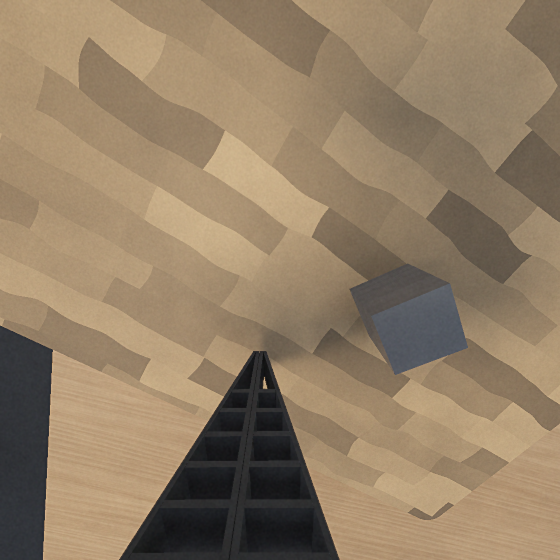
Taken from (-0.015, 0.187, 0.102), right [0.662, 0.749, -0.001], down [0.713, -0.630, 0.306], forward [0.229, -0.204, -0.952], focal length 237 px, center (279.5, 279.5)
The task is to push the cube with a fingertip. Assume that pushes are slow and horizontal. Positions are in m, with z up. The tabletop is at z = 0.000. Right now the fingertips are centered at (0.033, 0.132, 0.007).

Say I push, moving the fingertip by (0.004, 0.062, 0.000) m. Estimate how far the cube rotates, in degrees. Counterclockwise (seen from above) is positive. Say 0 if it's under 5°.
-36

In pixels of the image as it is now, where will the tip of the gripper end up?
(372, 289)

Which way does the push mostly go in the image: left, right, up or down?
right

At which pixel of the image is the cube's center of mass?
(401, 315)

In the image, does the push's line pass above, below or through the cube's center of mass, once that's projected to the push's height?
Above it

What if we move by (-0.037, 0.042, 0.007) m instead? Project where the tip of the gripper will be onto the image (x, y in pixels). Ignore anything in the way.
(273, 250)

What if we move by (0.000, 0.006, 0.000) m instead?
(268, 356)

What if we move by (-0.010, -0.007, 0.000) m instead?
(234, 359)

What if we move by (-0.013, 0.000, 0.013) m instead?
(236, 365)

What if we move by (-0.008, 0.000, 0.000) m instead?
(248, 352)

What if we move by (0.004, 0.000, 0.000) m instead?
(265, 368)
